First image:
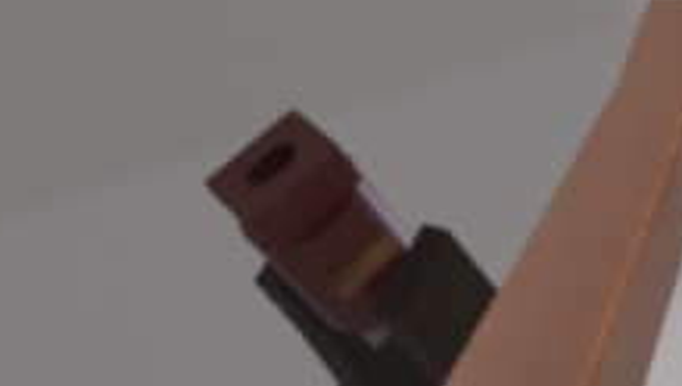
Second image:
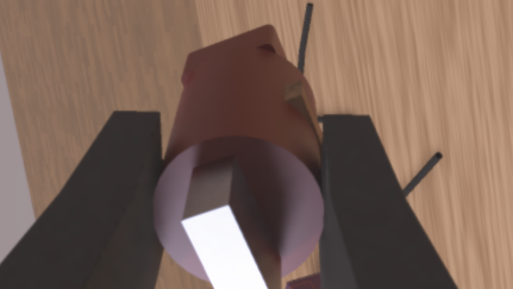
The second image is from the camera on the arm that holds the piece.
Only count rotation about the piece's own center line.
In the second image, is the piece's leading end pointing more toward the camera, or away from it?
away
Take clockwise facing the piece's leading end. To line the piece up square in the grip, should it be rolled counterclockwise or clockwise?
counterclockwise
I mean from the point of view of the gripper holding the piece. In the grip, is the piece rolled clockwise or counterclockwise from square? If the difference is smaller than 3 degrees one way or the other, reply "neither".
counterclockwise
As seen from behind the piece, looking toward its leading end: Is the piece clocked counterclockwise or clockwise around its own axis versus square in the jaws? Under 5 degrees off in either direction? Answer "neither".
counterclockwise
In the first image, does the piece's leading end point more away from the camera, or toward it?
toward
